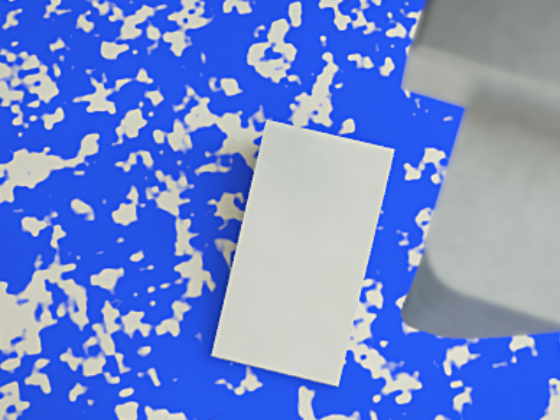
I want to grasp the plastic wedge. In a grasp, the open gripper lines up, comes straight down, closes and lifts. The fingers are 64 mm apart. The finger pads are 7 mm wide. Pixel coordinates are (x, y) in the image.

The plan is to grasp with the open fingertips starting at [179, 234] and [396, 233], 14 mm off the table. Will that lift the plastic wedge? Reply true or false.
false
